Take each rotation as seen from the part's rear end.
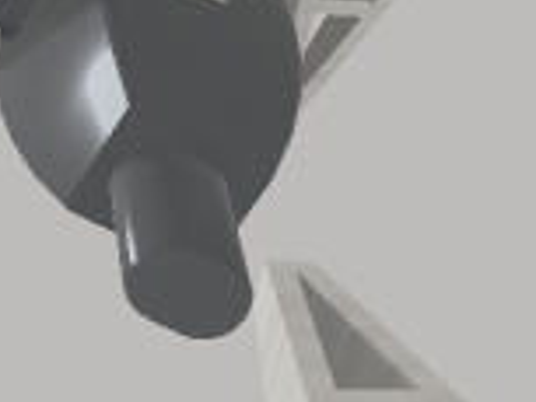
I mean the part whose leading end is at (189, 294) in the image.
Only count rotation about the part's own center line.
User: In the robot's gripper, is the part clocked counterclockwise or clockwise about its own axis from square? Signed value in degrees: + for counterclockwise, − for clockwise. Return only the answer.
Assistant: 24

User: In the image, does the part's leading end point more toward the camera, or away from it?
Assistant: toward
